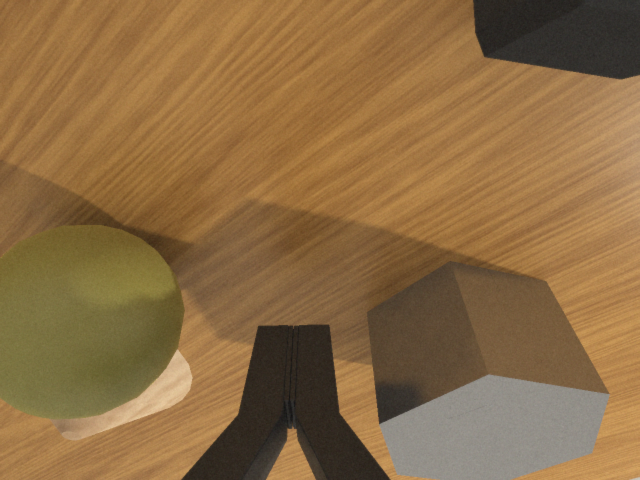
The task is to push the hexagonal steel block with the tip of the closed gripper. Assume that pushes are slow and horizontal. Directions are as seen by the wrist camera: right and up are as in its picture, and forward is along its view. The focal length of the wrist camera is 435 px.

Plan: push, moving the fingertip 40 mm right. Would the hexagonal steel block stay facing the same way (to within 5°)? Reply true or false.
false

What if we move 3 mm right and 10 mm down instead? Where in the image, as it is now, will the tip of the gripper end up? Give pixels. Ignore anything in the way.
[305, 373]

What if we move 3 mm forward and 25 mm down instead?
[295, 417]
